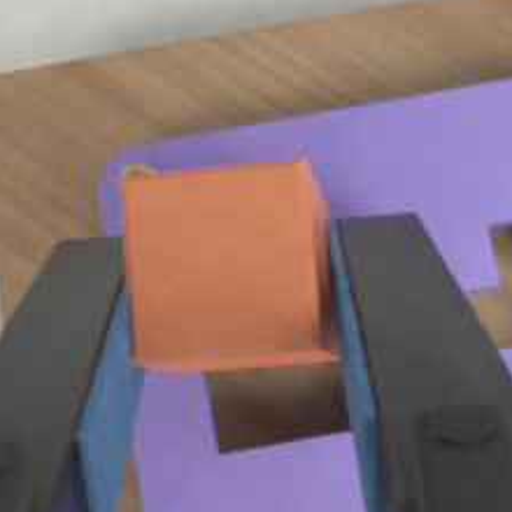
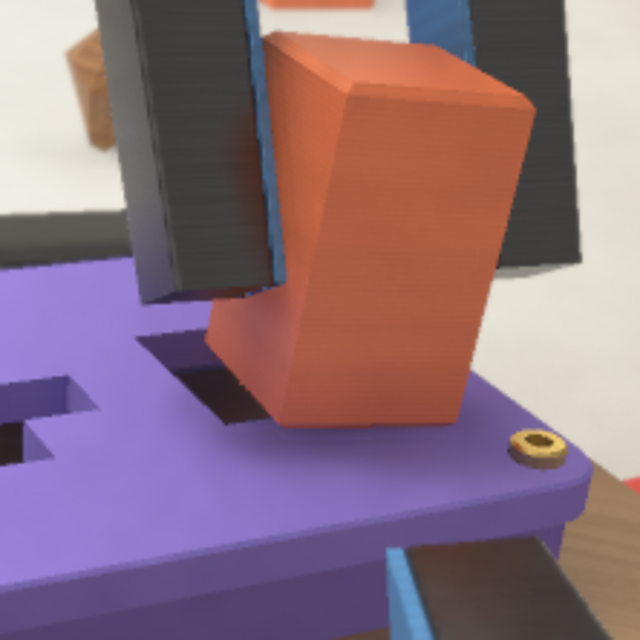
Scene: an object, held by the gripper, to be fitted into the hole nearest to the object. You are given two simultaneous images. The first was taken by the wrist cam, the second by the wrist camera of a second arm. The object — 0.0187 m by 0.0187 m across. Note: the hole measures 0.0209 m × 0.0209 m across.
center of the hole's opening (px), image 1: (285, 355)
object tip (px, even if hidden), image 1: (261, 290)
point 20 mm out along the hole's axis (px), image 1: (282, 345)
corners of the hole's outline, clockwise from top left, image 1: (190, 287), (351, 259), (384, 425), (216, 455)
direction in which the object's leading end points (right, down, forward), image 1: [0.14, 0.21, 0.97]
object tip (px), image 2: (326, 389)
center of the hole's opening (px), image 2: (270, 366)
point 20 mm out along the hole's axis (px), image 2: (290, 176)
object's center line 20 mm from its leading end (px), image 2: (368, 193)
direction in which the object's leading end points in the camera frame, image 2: [-0.17, 0.89, 0.42]
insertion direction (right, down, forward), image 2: [-0.08, 0.88, 0.46]
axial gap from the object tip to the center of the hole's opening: 1 mm
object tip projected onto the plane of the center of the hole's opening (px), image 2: (324, 399)
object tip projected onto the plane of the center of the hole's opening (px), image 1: (261, 291)
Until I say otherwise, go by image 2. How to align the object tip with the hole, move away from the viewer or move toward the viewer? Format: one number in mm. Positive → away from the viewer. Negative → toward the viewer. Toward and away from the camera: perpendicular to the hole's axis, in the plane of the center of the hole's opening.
6
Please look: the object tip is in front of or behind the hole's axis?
in front
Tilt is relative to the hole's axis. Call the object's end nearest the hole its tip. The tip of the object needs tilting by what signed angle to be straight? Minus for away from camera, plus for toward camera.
-3°
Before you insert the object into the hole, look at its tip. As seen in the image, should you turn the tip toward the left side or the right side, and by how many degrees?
The right side, 5 degrees
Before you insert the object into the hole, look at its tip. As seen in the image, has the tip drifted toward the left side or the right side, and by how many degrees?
The left side, 5 degrees
